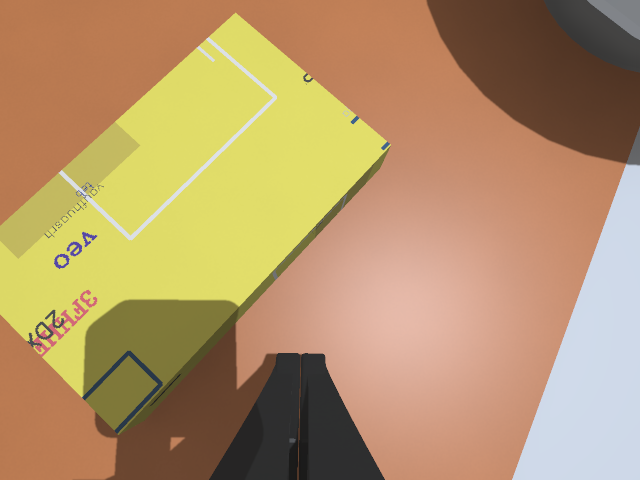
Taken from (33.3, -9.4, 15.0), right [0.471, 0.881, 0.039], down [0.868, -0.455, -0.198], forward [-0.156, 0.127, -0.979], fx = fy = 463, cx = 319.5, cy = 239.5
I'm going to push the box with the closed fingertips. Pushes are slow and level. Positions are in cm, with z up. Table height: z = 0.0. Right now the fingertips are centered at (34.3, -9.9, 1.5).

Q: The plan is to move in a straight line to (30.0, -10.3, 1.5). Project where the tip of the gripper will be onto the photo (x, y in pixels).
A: (221, 248)

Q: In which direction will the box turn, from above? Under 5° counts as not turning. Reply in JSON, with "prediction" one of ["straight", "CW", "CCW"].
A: {"prediction": "straight"}
